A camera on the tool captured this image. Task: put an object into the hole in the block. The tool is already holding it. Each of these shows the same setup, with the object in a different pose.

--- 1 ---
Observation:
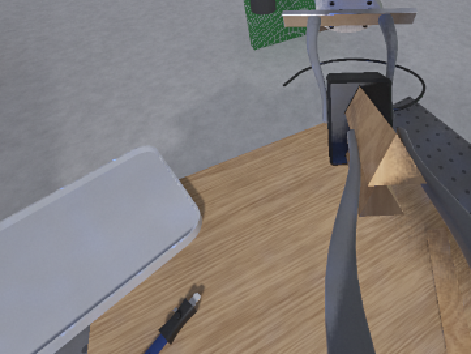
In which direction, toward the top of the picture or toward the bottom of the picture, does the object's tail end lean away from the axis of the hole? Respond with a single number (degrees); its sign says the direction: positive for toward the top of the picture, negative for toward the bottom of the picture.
0.0

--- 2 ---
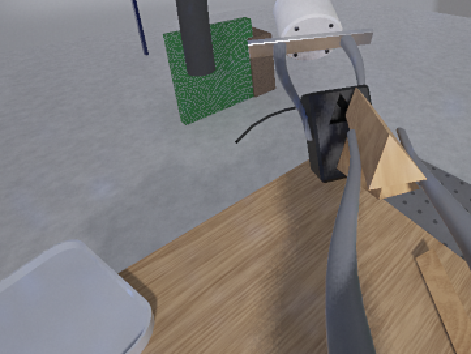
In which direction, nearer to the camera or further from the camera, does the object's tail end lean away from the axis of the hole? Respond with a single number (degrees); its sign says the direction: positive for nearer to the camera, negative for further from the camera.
11.9

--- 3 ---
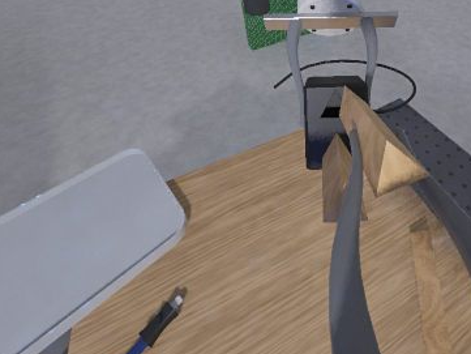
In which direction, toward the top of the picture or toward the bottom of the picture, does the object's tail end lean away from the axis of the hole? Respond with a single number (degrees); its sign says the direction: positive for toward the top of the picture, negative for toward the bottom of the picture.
-1.7

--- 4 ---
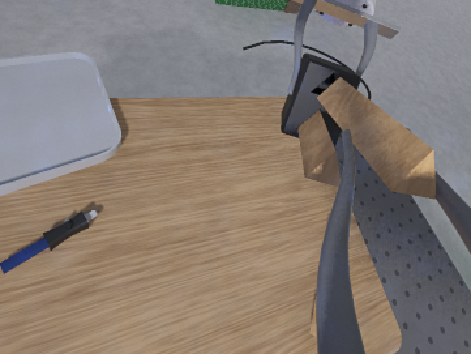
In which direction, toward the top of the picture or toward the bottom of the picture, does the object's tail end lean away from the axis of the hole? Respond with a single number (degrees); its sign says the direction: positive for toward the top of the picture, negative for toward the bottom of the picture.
-4.2

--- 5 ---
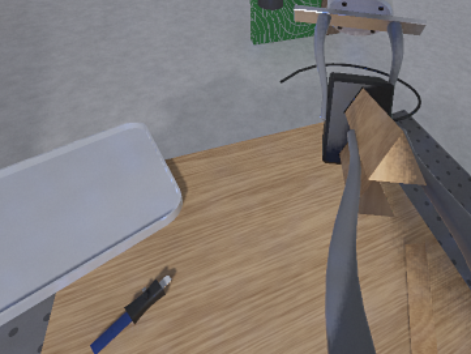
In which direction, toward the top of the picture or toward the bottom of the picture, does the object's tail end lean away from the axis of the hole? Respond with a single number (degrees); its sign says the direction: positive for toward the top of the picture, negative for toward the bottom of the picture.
0.1

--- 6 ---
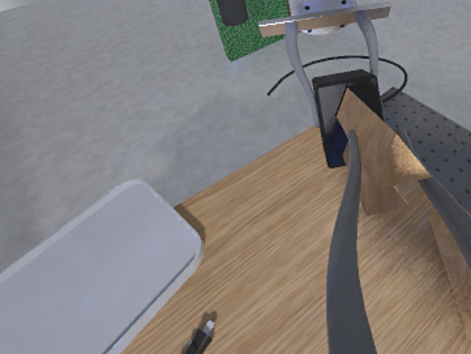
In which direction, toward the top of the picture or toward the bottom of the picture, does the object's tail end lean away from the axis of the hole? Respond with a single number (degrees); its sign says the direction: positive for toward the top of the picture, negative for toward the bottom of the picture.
0.0

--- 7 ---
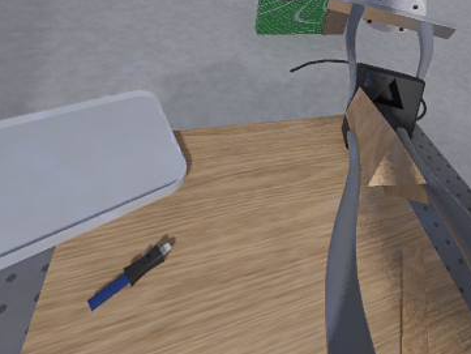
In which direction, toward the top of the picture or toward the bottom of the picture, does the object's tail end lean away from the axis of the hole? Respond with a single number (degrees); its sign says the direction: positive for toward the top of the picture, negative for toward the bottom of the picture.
-1.0

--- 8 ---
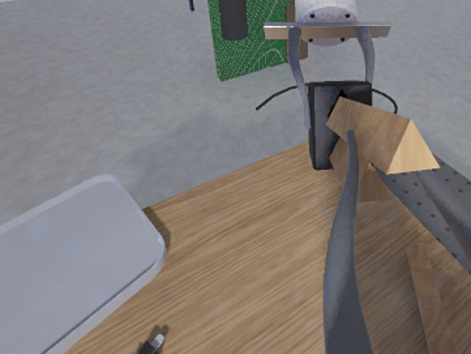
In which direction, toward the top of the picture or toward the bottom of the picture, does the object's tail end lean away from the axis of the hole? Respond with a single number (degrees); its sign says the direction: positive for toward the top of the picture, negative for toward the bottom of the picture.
0.2
